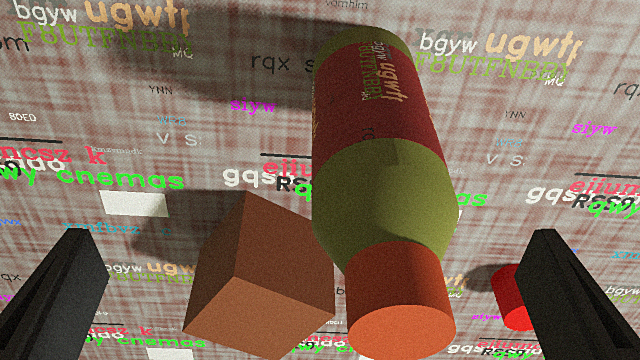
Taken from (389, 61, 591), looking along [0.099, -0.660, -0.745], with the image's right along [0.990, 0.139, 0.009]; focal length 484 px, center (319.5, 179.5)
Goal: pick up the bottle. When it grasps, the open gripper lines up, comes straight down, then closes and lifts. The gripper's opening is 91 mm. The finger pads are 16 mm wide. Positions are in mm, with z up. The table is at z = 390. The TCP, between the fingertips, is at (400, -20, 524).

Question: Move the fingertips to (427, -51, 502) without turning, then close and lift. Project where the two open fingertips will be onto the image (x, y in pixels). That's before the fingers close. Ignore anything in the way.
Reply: (238, 268) and (544, 268)

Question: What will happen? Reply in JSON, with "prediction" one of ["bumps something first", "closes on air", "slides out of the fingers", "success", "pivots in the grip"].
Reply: {"prediction": "success"}

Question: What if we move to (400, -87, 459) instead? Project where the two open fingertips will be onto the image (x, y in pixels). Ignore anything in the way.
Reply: (179, 234) and (403, 234)

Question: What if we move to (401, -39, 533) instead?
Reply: (104, 338) and (506, 337)

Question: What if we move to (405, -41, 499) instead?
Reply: (159, 233) and (479, 233)

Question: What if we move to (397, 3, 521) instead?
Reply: (69, 160) and (551, 161)

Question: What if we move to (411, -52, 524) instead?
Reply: (165, 335) and (512, 334)

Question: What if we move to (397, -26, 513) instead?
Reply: (107, 234) and (487, 234)

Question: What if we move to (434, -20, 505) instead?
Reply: (269, 206) and (630, 207)
